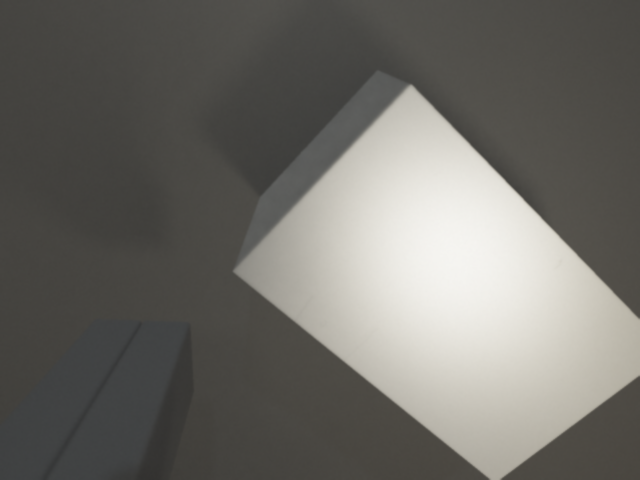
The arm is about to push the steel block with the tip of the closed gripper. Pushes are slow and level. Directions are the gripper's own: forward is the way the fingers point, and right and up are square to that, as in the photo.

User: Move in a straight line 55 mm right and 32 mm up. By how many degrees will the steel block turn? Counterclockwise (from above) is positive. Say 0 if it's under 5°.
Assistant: -47
